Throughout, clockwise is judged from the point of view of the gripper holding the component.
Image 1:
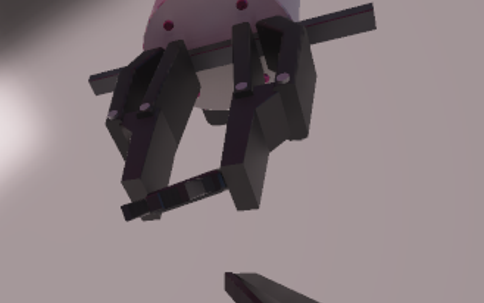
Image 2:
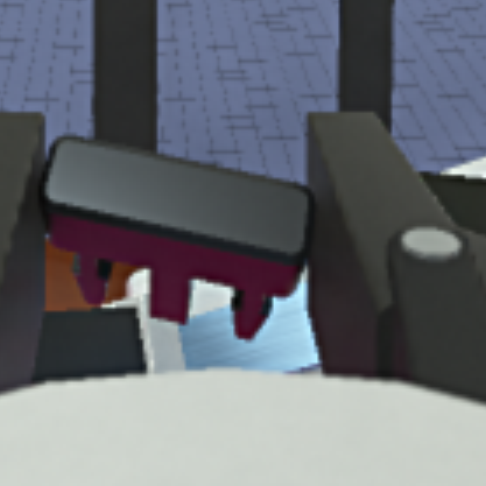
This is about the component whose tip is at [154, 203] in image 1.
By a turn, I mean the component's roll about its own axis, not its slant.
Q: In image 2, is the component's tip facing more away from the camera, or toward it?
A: away
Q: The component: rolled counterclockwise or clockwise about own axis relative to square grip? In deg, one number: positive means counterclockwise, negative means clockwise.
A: -12
